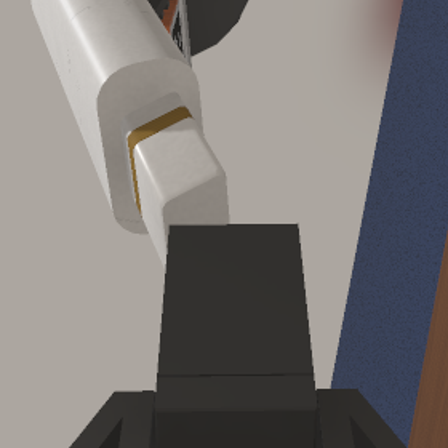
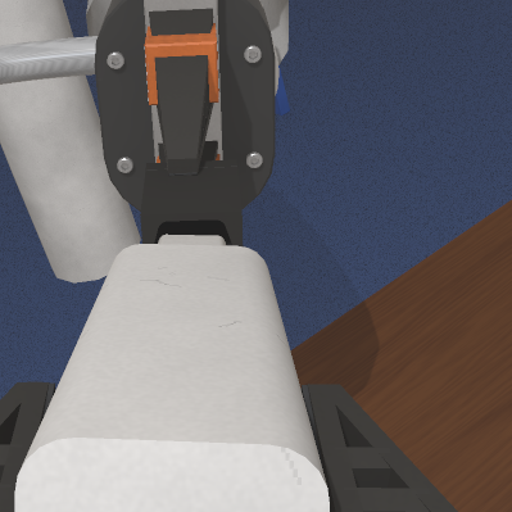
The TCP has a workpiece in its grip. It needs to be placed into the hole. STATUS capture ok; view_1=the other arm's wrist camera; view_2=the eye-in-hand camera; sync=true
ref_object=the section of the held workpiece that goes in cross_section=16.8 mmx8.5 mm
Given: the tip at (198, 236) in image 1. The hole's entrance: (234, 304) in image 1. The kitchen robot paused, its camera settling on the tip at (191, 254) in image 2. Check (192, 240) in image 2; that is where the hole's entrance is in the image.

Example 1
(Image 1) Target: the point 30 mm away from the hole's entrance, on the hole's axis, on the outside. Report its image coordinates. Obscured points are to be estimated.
(232, 153)

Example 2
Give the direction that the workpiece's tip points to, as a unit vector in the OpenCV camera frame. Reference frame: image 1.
[0.32, 0.46, -0.83]

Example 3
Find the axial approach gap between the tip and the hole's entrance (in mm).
12.3 mm

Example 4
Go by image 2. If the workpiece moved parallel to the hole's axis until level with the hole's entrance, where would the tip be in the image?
(192, 223)

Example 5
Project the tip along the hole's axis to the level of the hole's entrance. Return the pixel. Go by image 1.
(195, 306)

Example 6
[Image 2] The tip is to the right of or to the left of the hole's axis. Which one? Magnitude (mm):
left, 0.1 mm

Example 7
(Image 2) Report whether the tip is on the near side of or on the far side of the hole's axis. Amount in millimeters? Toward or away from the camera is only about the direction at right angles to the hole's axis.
near side, 4.2 mm

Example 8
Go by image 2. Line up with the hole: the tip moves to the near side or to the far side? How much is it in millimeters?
far side, 4.2 mm

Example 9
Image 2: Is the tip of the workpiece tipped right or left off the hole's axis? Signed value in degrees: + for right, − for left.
1

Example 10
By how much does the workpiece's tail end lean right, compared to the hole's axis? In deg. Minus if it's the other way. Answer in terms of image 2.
-1

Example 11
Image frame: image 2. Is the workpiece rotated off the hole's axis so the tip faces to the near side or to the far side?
far side

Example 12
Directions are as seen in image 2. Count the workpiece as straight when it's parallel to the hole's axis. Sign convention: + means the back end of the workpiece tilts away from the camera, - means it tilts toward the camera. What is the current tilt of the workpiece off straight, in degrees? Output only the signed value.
-19

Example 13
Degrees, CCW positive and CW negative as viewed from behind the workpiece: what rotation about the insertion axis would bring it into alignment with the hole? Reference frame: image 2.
3°
